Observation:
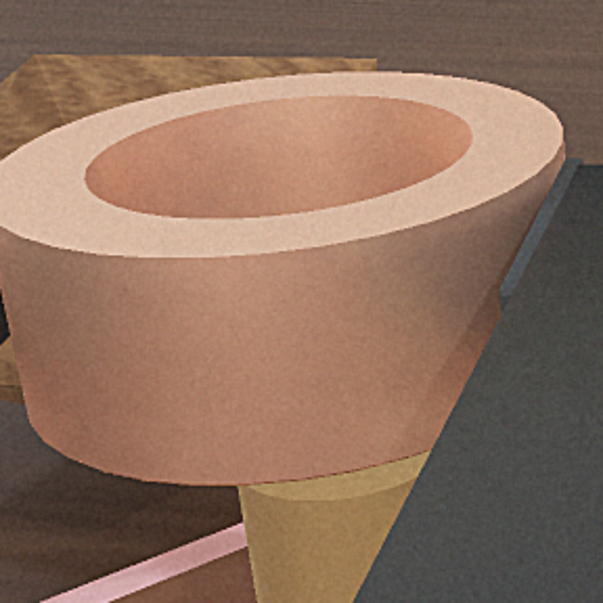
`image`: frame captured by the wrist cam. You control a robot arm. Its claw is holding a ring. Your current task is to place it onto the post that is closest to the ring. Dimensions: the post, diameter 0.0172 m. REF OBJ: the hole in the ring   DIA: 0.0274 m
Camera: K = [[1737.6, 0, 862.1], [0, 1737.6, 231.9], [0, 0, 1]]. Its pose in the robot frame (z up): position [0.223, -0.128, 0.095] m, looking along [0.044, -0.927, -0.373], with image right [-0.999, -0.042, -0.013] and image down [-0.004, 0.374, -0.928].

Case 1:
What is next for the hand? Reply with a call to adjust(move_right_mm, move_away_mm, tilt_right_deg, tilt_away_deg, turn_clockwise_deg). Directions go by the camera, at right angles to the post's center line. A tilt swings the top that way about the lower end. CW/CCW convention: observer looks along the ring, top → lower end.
adjust(1.5, 1.5, 0, 0, 0)
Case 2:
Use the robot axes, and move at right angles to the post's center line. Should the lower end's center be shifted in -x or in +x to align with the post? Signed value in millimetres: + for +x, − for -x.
-0.8
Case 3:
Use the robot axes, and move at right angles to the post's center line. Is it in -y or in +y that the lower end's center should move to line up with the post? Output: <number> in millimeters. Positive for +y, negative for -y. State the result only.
-1.9
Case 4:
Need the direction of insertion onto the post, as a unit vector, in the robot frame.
[0.00, 0.00, -1.00]
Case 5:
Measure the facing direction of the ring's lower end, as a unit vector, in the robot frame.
[0.00, 0.00, -1.00]
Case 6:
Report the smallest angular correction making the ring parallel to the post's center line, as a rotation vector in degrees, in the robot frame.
[0, 0, 0]
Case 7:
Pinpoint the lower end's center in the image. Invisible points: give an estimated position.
(313, 354)
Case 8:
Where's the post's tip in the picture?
(346, 445)
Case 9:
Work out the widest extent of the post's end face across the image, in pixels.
223 px
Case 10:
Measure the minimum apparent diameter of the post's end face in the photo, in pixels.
98 px
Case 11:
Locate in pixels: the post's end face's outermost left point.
(234, 464)
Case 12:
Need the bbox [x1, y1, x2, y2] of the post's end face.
[234, 397, 454, 500]
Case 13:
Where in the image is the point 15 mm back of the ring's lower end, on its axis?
(287, 172)
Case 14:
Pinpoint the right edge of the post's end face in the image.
(454, 427)
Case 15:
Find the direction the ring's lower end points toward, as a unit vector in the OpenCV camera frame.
[0.01, 0.93, 0.37]
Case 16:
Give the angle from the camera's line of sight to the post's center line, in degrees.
63 degrees
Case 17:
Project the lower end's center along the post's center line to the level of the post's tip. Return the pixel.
(328, 457)
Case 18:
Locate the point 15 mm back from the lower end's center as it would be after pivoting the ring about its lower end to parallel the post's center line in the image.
(287, 172)
